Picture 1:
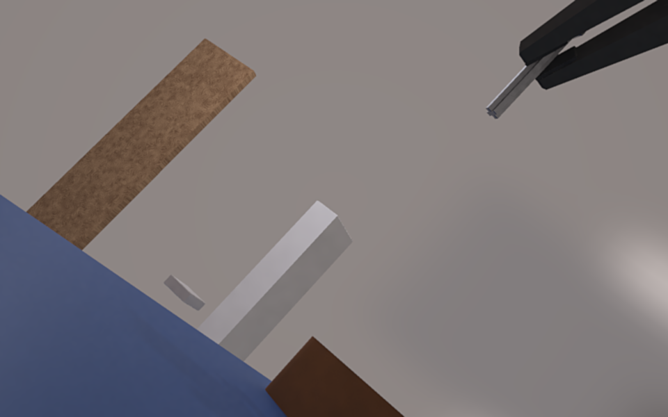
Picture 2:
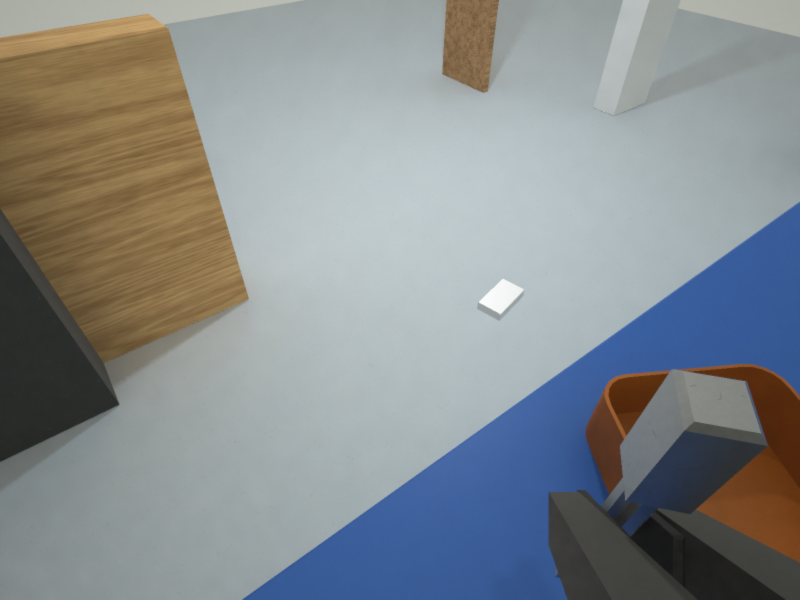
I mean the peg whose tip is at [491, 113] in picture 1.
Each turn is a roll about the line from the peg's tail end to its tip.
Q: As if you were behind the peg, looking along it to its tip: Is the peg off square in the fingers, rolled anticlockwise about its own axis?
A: No
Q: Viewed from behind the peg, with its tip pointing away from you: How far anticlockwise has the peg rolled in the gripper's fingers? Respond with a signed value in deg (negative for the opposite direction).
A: -12.3
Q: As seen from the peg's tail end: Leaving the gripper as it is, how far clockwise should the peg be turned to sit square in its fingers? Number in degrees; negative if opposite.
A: -12.3
